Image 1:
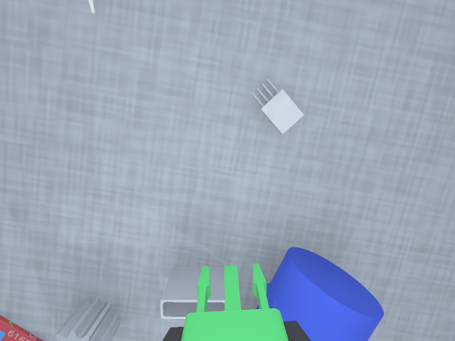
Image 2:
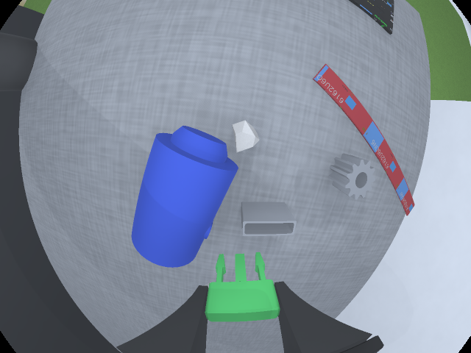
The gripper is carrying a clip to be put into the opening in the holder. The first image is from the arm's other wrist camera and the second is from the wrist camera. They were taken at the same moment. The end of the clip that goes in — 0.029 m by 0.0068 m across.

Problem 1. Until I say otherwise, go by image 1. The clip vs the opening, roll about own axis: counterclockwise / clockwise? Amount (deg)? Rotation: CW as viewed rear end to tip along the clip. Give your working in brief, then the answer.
Across its tip, its midline runs from (202, 272) to (258, 269)
Matched to the opening, that would run from (202, 270) to (258, 271)
So it's rolled about 4° counterclockwise
So: Counterclockwise, 4 degrees
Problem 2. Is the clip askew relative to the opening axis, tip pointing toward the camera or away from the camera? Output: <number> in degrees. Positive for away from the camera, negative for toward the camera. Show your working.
Tip at (230, 271)
30 mm back along its center line: (233, 330)
If it were straight, that would be at (234, 325)
The difference has a component of 5.7 px away from the camera
At about 2.64 px/mm, that's 5.7 / 2.64 = 2.2 mm
Its rear end leans asin(2.2 / 30) = 4° that way, so its tip points toward the camera
So: -4
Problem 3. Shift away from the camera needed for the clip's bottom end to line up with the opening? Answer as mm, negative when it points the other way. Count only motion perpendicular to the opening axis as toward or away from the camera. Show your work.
Image 1: tip at (230, 271), opening at (194, 309)
Image 2: tip at (239, 257), opening at (269, 228)
Let g be the gap along the axis, d the offset away from image 1's camera, and s the offset to the right in image 1
s ≈ 16.2 mm
In image 1 it looks -16.8 mm out along the axis: 0.66 g + 0.75 d - 0.07 s = -16.8
In image 2 it looks 12.2 mm out along the axis: 0.57 g - 0.75 d - 0.33 s = 12.2
Solving: g = 1.5 mm, d = -22.2 mm
So: 22.2
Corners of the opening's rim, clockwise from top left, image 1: (162, 302), (225, 302), (225, 316), (163, 316)
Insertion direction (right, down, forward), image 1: [-0.02, -0.15, 0.99]
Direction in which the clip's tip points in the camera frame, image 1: [-0.02, -0.22, 0.97]
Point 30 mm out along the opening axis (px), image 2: (280, 263)
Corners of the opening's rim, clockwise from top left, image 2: (245, 223), (294, 222), (292, 233), (244, 234)
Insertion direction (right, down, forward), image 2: [-0.01, -0.29, 0.96]
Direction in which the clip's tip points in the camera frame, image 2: [-0.02, -0.22, 0.97]
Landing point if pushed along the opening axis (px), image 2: (239, 255)
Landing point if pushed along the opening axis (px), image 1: (230, 269)
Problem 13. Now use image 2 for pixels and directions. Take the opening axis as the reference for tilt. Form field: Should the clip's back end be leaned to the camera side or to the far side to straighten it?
The back end should be leaned 4° to the far side.
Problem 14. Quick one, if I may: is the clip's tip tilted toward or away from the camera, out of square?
Away
